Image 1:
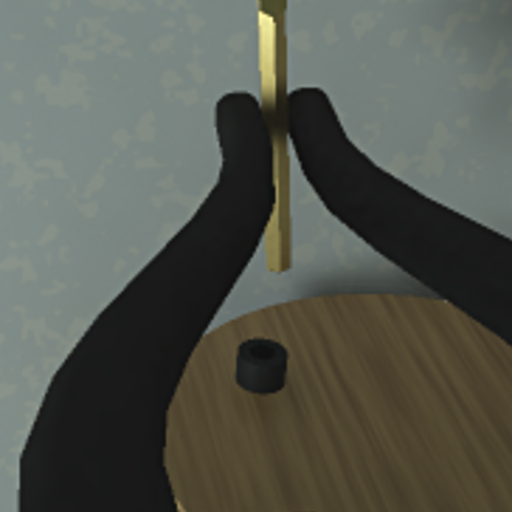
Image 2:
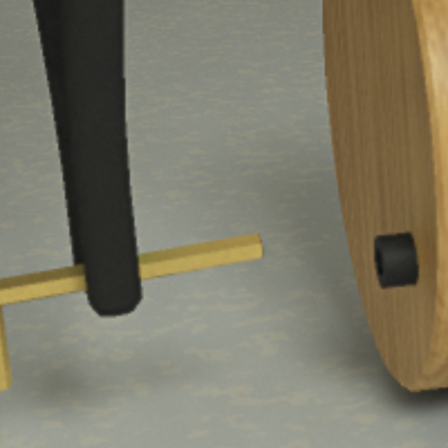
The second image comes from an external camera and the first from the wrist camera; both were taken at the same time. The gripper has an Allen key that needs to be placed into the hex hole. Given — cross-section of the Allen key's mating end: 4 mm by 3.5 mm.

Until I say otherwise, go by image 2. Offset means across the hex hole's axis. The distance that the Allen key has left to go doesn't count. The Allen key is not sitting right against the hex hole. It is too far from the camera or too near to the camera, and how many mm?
Too near to the camera, by 1.3 mm.

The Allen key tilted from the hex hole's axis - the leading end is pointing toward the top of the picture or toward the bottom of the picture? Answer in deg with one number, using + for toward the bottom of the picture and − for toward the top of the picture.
-4

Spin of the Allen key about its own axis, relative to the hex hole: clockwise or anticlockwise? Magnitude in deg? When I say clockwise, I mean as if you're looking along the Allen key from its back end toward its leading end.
Hard to tell from this view: probably between 21° clockwise and 7° anticlockwise. A closer look or another angle would help.

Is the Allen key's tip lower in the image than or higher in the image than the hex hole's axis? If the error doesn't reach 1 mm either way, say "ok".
higher

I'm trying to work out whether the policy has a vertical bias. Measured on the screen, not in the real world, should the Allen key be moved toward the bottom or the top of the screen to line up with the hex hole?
Bottom

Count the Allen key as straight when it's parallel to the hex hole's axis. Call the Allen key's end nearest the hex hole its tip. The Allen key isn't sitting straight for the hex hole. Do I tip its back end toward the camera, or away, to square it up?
Away

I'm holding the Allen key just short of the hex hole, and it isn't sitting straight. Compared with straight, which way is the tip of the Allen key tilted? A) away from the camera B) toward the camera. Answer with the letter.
A
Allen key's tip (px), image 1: [278, 266]
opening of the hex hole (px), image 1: [262, 352]
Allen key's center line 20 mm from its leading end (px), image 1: [274, 135]
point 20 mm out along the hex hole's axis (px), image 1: [274, 232]
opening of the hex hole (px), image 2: [379, 262]
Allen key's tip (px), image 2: [260, 245]
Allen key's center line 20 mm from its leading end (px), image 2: [121, 270]
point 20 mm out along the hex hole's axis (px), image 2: [241, 278]
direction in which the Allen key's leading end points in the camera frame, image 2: [0.96, -0.16, 0.22]
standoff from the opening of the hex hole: 16.9 mm
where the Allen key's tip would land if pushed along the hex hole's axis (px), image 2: [377, 232]
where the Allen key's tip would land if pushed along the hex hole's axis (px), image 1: [268, 368]
